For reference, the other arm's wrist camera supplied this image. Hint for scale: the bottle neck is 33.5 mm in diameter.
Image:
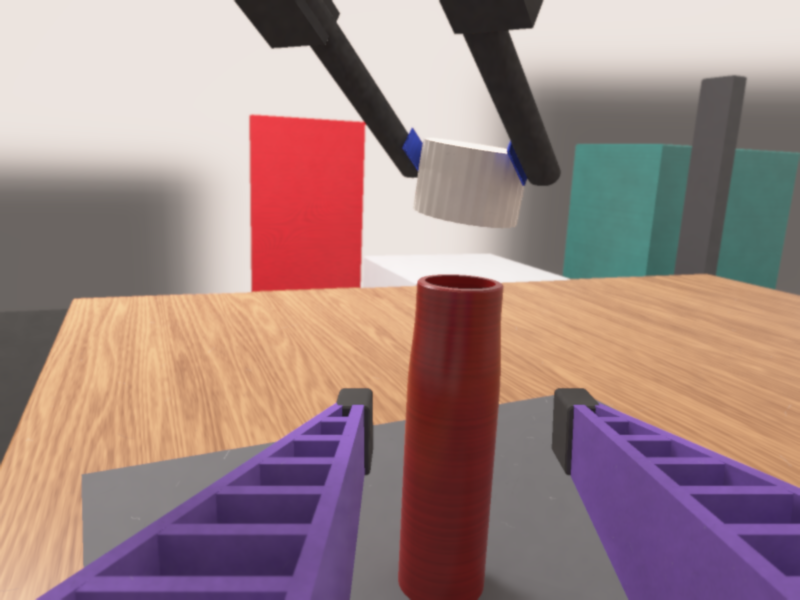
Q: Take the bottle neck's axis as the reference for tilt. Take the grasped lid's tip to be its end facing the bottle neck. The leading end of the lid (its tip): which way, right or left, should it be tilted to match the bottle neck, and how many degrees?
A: Right, 6°
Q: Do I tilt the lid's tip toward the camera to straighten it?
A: Yes.
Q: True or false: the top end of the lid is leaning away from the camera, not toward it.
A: False
